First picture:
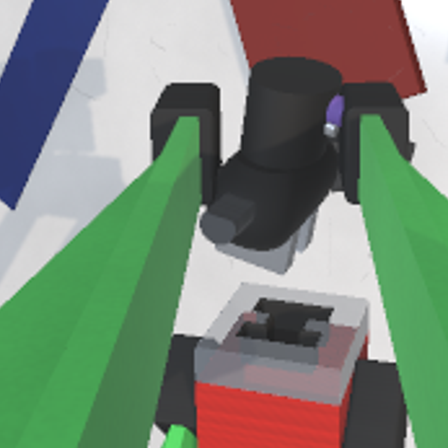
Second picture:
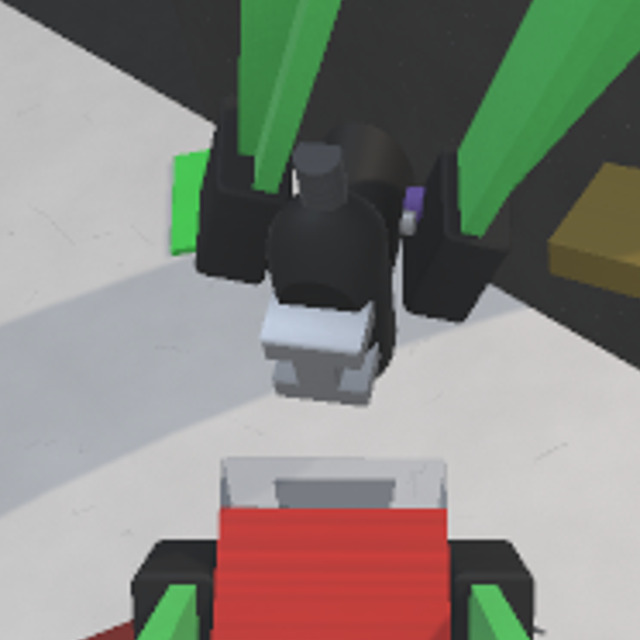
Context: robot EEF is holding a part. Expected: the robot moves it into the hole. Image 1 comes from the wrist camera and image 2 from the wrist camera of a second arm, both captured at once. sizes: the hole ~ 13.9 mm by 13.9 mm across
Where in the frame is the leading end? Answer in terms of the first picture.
x=263, y=248

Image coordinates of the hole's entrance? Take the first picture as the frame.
x=286, y=321

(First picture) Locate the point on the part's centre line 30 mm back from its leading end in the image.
x=293, y=92

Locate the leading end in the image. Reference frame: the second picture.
x=315, y=376

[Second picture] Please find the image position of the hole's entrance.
x=335, y=507

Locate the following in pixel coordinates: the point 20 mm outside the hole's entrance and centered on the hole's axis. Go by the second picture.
x=336, y=377

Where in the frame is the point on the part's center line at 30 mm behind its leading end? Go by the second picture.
x=360, y=195

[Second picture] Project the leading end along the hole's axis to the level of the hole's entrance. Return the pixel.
x=312, y=489

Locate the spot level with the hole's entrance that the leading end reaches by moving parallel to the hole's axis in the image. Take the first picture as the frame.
x=264, y=332

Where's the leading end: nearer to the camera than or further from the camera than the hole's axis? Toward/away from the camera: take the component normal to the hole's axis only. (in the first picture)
Nearer

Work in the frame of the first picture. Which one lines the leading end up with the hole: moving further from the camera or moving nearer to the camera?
Further

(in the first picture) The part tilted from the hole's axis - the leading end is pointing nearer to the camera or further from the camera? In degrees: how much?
Further, 5.5°

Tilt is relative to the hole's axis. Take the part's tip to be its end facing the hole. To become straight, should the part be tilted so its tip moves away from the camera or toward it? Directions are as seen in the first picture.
It should be tilted so its tip moves toward the camera.

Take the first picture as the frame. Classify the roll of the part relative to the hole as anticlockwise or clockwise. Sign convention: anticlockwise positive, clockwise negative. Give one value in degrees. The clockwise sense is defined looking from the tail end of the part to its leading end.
-5.4

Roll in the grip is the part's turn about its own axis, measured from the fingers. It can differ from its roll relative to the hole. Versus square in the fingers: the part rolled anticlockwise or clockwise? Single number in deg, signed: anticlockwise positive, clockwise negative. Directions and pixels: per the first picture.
-22.5

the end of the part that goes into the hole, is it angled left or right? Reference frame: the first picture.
left

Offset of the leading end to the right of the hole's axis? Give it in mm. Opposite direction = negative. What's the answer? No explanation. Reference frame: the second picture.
-2.9

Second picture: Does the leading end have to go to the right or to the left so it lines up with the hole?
Right
